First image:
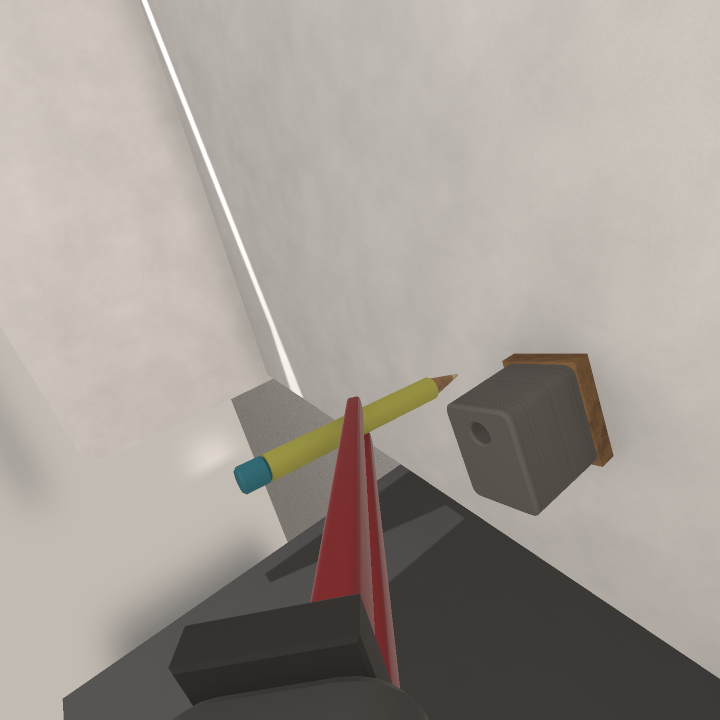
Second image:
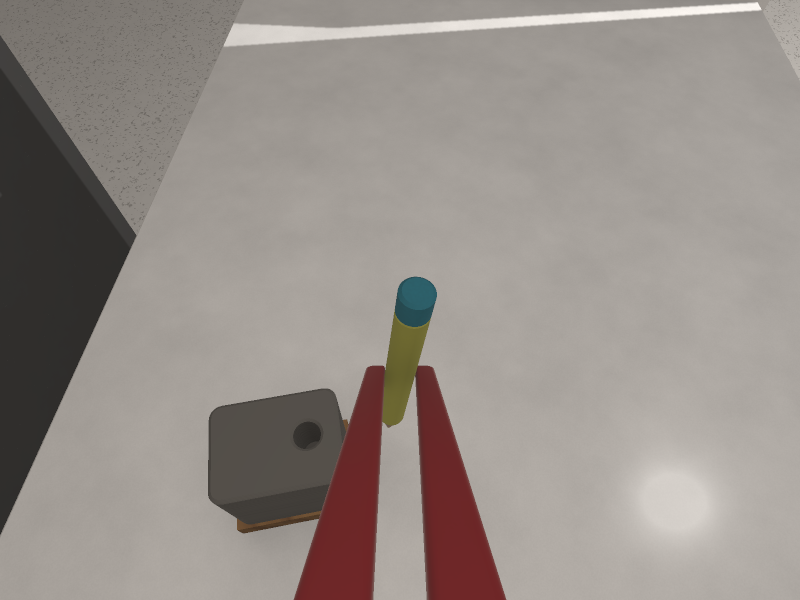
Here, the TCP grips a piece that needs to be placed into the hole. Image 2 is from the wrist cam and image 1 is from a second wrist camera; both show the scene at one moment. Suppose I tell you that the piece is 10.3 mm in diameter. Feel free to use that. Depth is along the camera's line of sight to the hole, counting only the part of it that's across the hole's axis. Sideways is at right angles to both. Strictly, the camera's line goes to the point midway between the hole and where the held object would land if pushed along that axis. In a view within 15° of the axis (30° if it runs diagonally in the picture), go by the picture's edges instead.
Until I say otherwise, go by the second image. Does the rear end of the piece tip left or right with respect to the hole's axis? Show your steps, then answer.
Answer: Leading end at (388, 426)
50 mm back along its center line: (398, 380)
If it were straight, that would be at (385, 380)
The difference has a component of 12.1 px right
At about 2.83 px/mm, that's 12.1 / 2.83 = 4.3 mm
Its rear end leans asin(4.3 / 50) = 5° that way, so its leading end points left
Answer: right
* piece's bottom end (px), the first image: (457, 374)
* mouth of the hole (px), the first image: (479, 434)
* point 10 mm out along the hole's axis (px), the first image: (465, 444)
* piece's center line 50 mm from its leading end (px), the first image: (371, 416)
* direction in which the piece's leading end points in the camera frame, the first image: [0.81, -0.33, 0.49]
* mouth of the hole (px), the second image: (306, 434)
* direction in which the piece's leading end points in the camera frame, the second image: [-0.09, 0.53, 0.84]
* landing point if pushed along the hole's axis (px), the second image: (388, 431)
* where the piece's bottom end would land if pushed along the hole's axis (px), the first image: (465, 369)
